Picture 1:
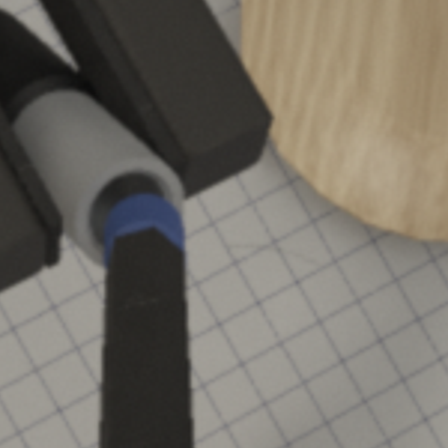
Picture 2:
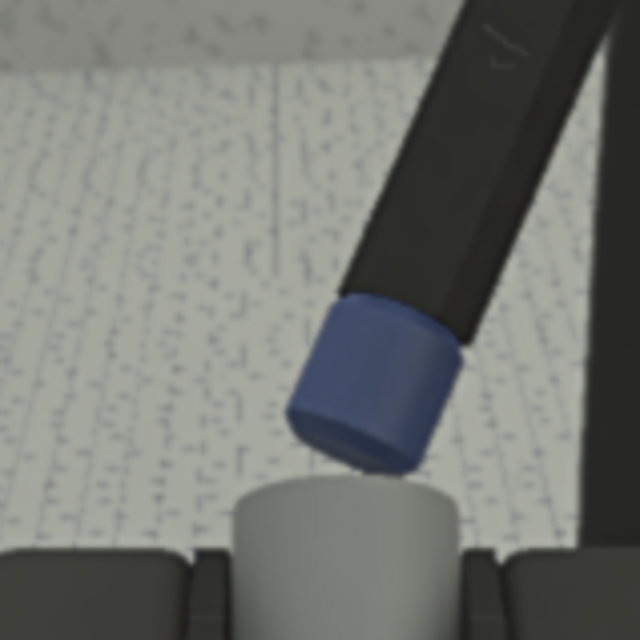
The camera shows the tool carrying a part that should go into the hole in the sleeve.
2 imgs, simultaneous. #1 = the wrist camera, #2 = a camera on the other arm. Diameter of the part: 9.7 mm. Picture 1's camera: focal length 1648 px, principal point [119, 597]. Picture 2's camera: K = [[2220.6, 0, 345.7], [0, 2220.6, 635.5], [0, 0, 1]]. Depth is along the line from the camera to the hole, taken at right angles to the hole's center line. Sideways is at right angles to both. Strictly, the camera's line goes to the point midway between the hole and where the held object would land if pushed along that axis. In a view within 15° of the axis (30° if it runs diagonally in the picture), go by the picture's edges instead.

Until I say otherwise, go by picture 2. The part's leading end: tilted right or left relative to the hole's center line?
Left

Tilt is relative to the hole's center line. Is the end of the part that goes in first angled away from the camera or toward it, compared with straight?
away
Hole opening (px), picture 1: [130, 215]
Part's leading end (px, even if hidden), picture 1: [144, 228]
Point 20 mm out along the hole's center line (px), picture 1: [203, 286]
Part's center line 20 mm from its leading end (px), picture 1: [145, 303]
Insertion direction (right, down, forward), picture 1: [-0.41, -0.57, 0.71]
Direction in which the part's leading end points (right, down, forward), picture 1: [0.01, -0.60, 0.80]
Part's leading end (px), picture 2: [345, 455]
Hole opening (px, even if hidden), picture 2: [346, 513]
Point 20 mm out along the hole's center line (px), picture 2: [346, 231]
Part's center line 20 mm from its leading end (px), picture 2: [463, 180]
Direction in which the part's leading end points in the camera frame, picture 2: [-0.39, 0.91, -0.10]
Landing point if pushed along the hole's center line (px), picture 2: [345, 513]
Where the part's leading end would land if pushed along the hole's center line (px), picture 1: [130, 215]
